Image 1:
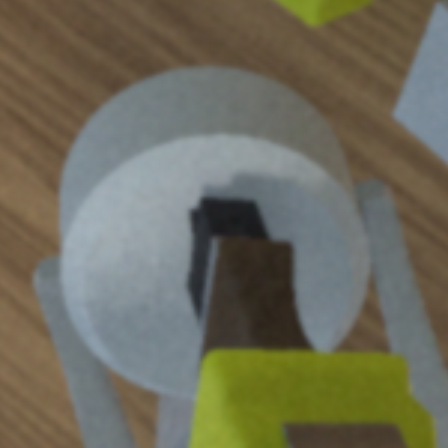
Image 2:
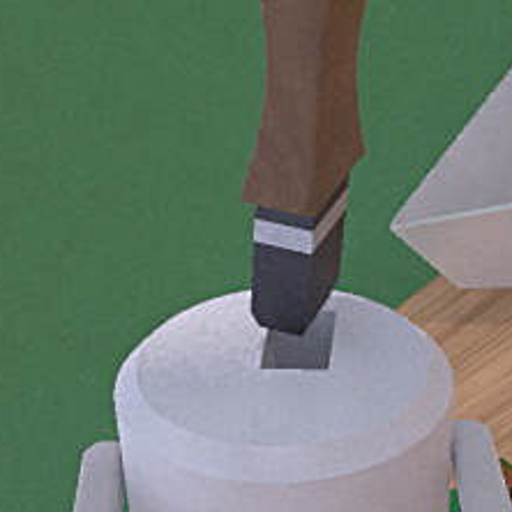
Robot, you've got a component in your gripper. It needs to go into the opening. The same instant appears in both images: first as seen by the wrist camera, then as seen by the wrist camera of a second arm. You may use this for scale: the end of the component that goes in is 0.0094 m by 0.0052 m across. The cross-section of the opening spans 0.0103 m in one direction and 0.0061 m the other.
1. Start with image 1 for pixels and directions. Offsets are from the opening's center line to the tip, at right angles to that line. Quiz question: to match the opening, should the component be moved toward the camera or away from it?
Away from it
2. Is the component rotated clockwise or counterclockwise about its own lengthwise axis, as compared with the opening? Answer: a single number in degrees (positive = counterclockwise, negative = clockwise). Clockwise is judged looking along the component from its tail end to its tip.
-14
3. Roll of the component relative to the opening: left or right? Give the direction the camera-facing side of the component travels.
right
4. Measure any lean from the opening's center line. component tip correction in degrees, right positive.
6
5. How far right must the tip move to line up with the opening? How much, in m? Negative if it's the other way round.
0.0006
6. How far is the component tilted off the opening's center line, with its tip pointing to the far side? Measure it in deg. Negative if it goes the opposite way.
-1
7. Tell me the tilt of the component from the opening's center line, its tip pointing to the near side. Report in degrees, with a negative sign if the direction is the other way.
1
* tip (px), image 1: [216, 233]
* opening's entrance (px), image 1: [226, 252]
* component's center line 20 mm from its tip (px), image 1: [258, 350]
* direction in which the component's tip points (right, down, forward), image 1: [-0.24, -0.62, 0.75]
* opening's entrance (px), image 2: [299, 338]
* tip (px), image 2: [294, 312]
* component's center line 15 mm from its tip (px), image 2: [305, 162]
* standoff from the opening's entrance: 0.0011 m
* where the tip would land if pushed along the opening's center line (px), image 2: [294, 322]
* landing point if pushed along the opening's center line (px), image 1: [216, 227]
